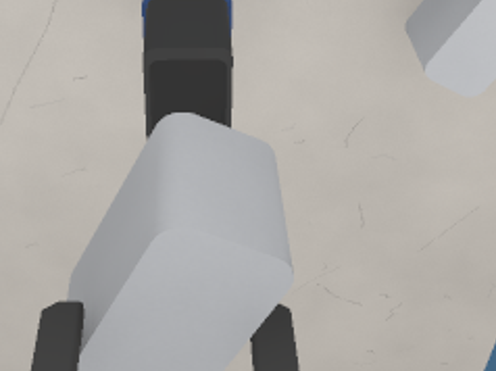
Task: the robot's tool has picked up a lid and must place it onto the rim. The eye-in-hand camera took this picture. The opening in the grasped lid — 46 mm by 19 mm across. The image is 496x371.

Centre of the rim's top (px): [188, 139]
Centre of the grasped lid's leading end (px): [166, 222]
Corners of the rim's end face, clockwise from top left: [142, 48], [233, 47], [229, 217], [150, 217]
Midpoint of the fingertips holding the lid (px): [165, 308]
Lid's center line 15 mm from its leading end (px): [165, 284]
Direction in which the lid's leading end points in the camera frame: [0.02, -0.57, 0.82]
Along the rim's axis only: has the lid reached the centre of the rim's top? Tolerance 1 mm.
No
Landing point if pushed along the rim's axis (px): [168, 139]
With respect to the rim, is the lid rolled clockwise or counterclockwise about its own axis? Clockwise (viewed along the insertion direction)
Clockwise
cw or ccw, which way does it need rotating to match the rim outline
ccw
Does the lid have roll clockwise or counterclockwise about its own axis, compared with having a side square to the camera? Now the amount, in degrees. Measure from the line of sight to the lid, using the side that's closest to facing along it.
24.1° clockwise
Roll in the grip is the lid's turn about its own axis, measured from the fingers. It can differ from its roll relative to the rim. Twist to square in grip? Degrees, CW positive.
-26.3°
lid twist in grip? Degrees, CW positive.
+26.3°
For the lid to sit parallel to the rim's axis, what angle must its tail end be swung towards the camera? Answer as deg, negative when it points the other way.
0.0
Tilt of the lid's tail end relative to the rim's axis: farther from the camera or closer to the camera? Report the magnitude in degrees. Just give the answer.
0.0°
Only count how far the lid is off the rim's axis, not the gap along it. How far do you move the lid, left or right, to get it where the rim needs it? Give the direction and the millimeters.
4.3 mm right
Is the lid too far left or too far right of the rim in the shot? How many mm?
Left, 4.3 mm
